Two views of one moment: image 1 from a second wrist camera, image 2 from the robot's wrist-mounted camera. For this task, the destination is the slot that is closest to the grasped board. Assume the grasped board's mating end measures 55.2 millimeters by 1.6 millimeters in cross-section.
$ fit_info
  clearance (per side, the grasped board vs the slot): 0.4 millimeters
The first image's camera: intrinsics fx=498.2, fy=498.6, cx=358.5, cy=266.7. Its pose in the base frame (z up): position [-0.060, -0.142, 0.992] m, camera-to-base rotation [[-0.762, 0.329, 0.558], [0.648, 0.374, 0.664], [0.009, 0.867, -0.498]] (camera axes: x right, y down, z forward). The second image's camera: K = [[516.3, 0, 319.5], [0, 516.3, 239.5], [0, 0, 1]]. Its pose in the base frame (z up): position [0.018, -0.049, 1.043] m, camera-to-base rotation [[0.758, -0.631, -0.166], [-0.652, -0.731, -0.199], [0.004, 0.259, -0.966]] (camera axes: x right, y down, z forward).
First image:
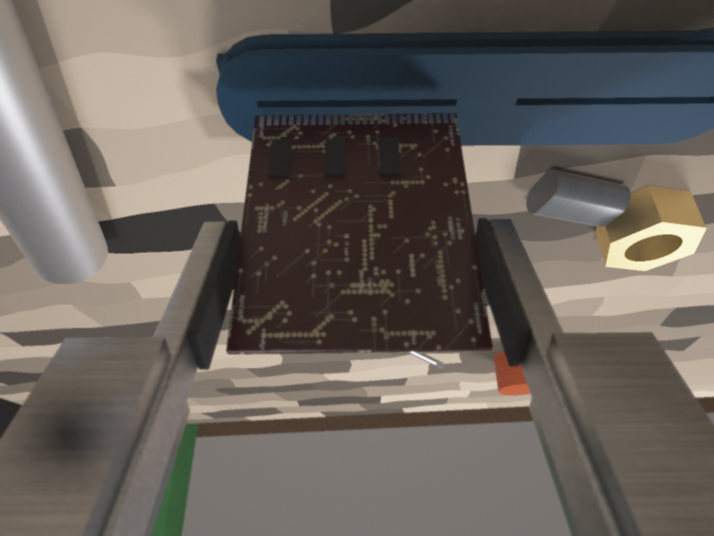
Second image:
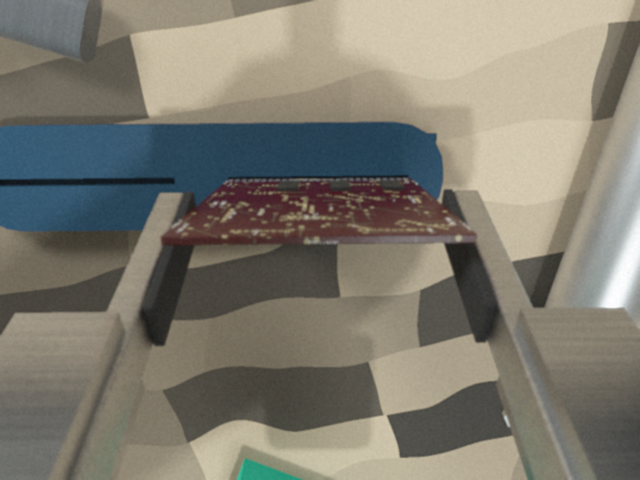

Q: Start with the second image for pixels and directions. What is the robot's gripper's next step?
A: It's lined up and straight, so push it straight in.
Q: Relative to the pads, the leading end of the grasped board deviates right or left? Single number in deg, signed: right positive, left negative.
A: 0
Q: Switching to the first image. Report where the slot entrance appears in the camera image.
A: [356, 103]
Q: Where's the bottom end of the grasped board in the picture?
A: [355, 115]
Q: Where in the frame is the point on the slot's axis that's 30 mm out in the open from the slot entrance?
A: [357, 187]
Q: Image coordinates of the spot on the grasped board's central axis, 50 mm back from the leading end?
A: [358, 274]
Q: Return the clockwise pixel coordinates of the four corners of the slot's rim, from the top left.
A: [256, 100], [457, 99], [456, 105], [257, 107]
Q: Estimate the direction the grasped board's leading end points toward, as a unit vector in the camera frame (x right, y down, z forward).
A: [-0.01, -0.87, 0.50]
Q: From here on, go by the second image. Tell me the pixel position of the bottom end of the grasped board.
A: [319, 181]
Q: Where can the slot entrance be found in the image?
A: [318, 179]
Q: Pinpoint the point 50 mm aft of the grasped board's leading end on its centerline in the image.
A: [318, 217]
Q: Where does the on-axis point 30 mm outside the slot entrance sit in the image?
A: [318, 197]
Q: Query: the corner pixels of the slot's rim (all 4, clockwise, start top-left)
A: [227, 176], [408, 175], [408, 183], [228, 184]
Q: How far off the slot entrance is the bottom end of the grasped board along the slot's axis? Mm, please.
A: 4.6 mm
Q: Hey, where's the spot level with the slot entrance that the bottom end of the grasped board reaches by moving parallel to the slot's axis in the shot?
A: [319, 179]
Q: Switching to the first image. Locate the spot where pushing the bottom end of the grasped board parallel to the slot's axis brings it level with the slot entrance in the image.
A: [355, 104]
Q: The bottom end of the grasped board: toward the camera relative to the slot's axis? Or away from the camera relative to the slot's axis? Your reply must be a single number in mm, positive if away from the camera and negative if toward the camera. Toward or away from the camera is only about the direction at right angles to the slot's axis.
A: 0.2
